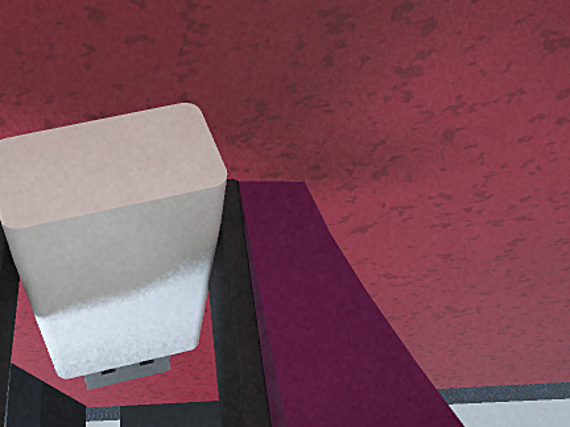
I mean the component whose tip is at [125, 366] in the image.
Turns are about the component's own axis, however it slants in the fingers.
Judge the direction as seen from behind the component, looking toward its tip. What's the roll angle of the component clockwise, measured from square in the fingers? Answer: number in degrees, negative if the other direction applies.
-13
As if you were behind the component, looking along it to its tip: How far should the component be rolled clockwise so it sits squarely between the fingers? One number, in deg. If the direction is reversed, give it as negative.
13
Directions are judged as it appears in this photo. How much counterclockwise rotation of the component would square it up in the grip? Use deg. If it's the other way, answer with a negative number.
-13
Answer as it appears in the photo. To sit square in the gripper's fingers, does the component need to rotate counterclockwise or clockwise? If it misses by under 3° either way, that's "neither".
Clockwise
